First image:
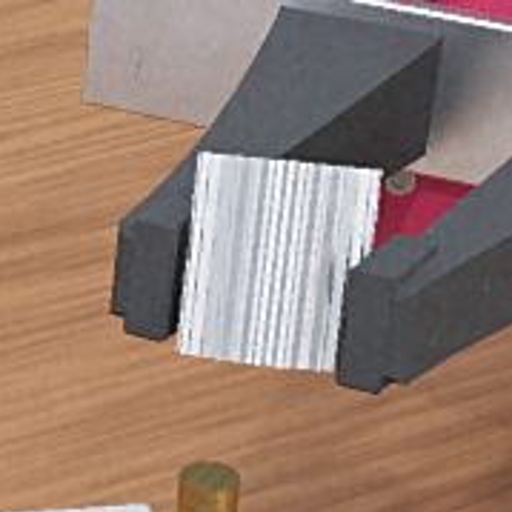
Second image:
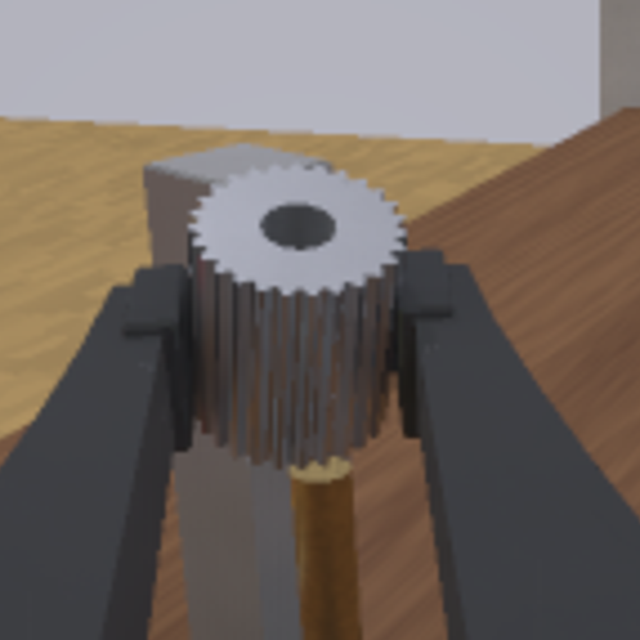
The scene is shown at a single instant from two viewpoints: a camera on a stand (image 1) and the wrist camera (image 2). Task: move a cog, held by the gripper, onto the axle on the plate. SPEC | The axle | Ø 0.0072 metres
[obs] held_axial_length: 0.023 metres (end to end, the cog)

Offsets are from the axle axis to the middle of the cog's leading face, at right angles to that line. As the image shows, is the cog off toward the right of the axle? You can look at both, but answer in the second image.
No
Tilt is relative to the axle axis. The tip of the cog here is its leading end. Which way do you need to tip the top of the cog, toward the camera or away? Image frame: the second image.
away
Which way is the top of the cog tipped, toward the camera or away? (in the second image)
toward
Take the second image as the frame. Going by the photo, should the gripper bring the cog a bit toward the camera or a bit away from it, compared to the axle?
A bit away from the camera, 8.7 mm.
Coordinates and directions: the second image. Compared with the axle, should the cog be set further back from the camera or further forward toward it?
Further back
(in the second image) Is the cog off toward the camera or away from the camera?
toward the camera
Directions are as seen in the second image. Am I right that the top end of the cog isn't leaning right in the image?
No
